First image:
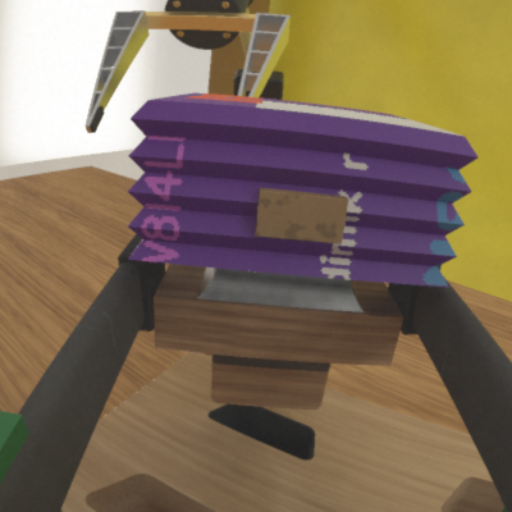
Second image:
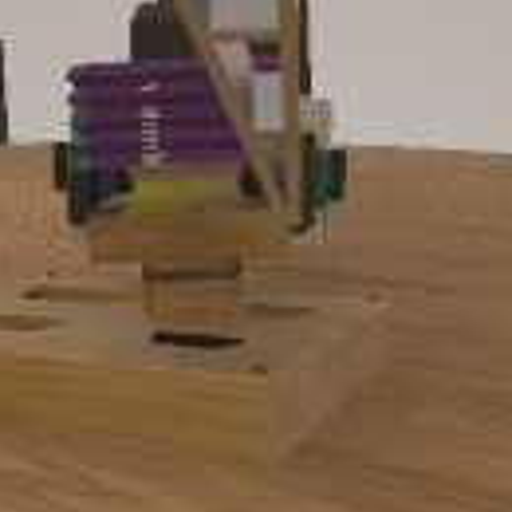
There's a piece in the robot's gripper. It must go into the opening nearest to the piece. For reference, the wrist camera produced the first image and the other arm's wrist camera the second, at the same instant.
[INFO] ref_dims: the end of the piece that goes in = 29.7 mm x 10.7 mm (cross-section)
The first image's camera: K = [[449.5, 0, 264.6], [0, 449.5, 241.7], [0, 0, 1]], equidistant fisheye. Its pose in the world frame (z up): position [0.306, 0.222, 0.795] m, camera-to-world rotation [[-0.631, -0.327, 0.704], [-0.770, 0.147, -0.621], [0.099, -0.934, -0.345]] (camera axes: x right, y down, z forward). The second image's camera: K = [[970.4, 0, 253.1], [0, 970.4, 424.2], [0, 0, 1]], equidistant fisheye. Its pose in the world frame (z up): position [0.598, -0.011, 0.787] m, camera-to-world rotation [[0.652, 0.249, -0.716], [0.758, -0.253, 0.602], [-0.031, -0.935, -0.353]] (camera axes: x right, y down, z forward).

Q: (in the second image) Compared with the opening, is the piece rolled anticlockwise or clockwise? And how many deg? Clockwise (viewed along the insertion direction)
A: Anticlockwise, 28 degrees
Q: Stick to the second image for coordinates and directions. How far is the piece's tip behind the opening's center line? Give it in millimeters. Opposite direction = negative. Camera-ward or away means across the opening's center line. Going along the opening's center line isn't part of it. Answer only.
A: -4.8
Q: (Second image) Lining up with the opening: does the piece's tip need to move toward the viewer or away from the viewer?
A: Away
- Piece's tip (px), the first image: (266, 395)
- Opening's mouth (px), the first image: (266, 426)
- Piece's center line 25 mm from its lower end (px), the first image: (275, 317)
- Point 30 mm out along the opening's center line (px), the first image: (279, 336)
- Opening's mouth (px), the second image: (192, 340)
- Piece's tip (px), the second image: (193, 320)
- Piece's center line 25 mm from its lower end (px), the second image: (189, 237)
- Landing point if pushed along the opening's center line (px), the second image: (194, 344)
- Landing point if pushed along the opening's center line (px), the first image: (263, 414)
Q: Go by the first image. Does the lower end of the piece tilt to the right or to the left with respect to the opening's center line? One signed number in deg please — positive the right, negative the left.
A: 0
